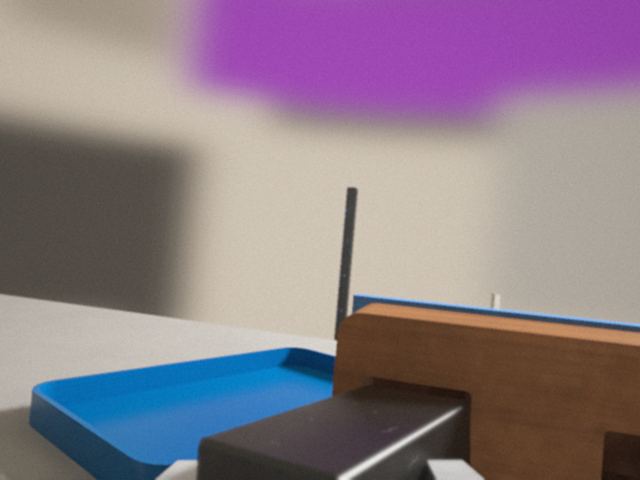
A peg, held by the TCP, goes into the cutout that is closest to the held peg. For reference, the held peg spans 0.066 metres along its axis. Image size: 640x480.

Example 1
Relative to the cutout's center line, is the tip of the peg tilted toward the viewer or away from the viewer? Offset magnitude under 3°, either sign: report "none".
none

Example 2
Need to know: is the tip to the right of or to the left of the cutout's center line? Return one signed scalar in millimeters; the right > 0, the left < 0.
+1

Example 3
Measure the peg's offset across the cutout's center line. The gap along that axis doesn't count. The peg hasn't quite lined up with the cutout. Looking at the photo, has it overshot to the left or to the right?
It has overshot to the right.

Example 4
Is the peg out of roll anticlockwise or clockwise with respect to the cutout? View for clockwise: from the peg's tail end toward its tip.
Anticlockwise

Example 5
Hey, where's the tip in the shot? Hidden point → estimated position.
[414, 450]

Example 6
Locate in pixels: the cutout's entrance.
[411, 437]

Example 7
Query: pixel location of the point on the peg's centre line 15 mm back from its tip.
[390, 465]

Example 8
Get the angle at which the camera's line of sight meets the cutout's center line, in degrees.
20

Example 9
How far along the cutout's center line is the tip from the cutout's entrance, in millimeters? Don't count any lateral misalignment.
9 mm

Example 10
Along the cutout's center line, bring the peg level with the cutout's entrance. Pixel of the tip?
[416, 438]

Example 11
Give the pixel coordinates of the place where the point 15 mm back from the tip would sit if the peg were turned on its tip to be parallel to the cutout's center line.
[410, 473]
